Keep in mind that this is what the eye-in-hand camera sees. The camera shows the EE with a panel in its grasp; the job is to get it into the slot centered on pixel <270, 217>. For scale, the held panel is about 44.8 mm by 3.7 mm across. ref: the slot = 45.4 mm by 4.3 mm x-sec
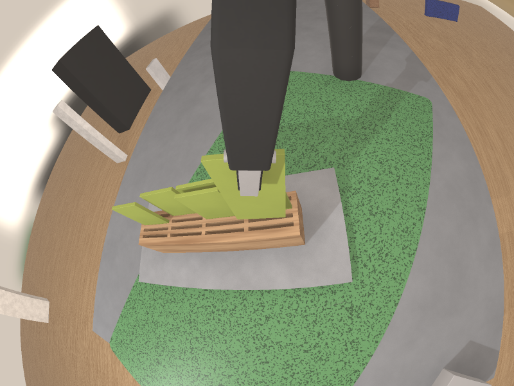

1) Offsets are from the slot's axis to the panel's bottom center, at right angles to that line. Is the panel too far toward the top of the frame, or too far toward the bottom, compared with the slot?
Too far toward the bottom
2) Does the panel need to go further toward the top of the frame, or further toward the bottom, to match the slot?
Further toward the top
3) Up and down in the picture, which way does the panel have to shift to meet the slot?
Up
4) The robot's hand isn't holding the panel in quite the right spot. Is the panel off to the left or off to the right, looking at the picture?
It's off to the left.
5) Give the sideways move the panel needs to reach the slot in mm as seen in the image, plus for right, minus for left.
+5.0 mm
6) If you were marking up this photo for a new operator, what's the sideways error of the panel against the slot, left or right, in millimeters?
Left, 5.0 mm
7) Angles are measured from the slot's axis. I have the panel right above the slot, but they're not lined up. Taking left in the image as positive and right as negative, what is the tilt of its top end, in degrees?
-11°
